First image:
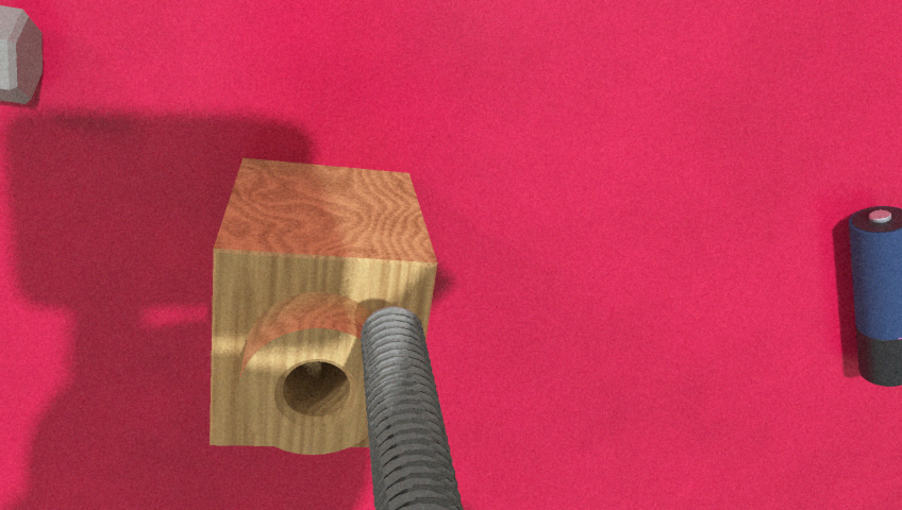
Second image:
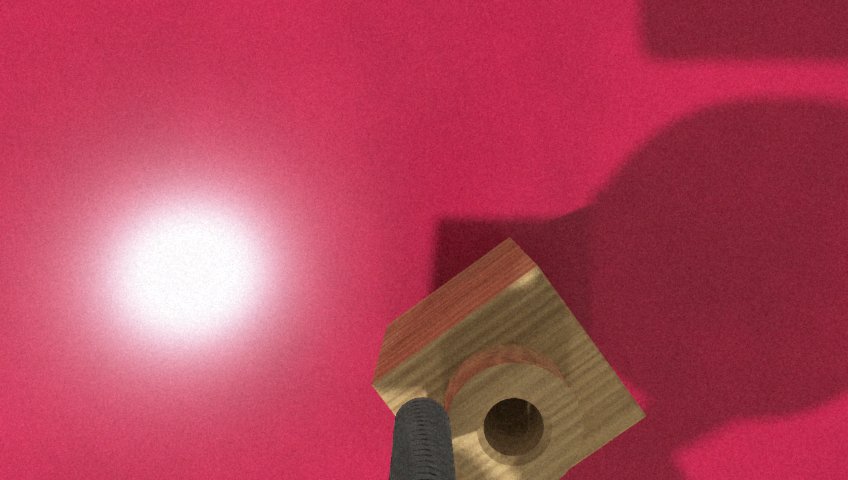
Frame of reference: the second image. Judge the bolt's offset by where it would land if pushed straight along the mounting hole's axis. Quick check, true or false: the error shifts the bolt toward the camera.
True

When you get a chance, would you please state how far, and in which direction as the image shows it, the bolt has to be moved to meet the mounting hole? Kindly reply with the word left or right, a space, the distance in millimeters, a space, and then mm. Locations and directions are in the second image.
right 16.0 mm
